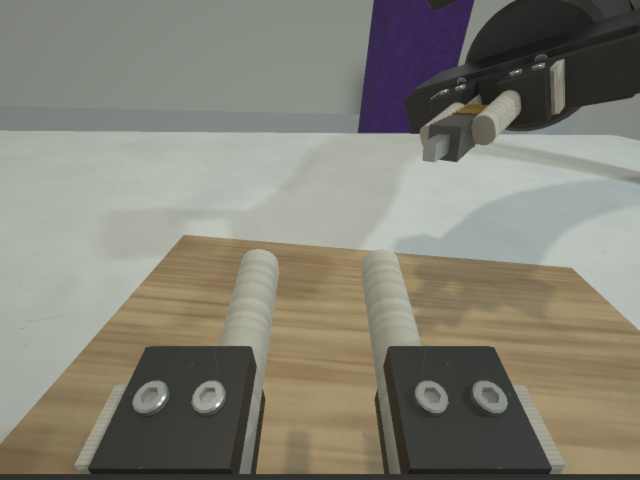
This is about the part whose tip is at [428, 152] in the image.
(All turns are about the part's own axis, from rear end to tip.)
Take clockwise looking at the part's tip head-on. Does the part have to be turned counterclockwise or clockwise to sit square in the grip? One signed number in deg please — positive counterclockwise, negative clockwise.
14
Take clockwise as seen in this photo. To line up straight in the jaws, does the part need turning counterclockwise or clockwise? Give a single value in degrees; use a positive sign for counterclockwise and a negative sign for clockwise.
14
